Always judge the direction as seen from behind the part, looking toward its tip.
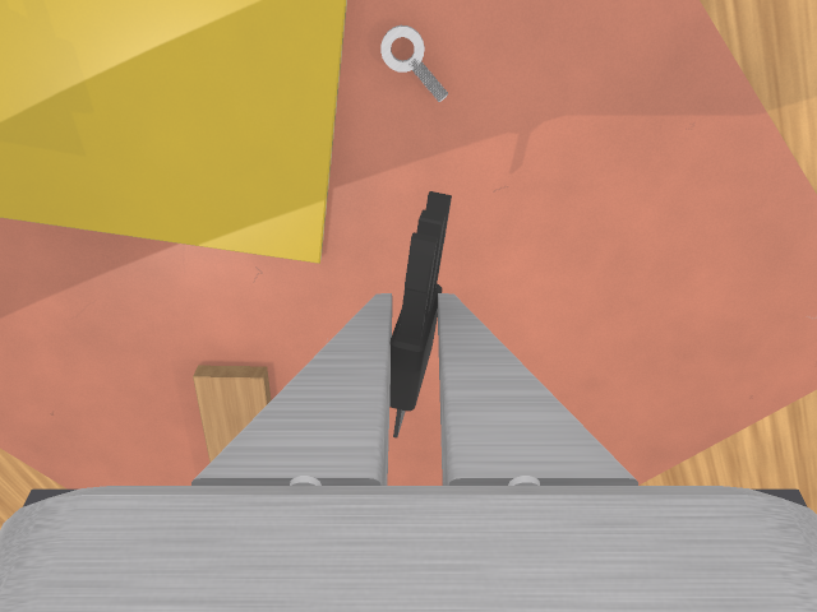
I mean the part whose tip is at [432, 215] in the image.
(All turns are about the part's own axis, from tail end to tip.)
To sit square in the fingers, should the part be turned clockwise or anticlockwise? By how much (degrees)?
Clockwise, 12 degrees

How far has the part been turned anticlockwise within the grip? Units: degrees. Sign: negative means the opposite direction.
12

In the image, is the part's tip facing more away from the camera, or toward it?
Toward
